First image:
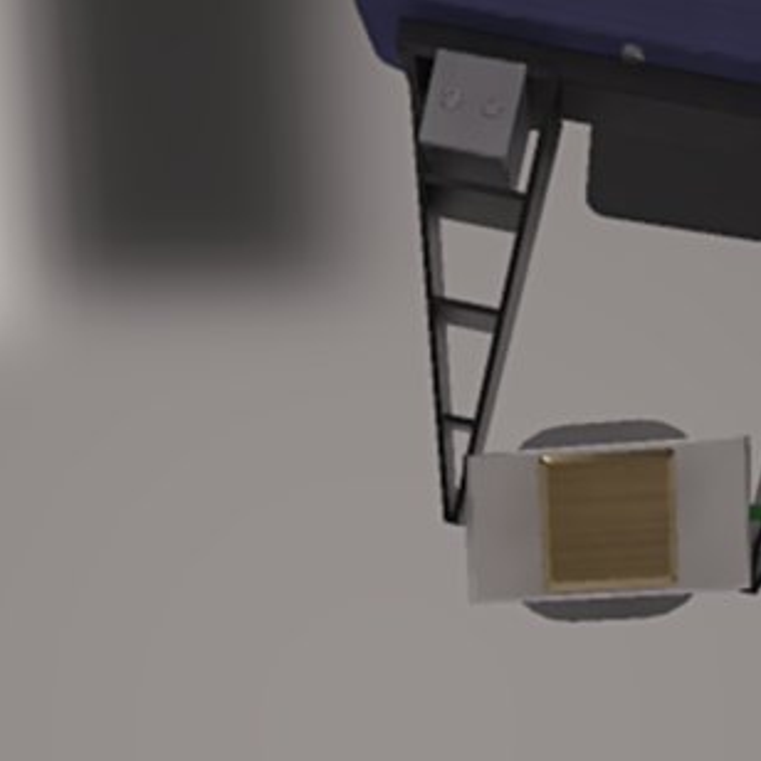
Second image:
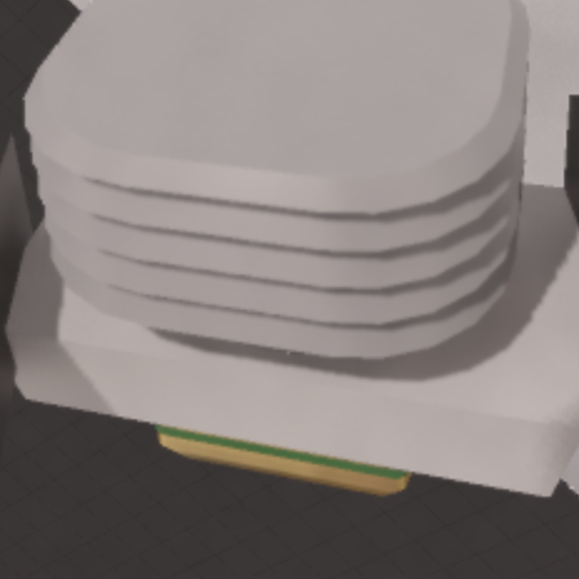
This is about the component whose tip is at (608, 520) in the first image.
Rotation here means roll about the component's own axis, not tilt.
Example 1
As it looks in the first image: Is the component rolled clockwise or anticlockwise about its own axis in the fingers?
Anticlockwise
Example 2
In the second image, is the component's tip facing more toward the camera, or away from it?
Away
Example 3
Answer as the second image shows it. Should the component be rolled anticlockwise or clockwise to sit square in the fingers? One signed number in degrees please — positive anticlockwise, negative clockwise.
16
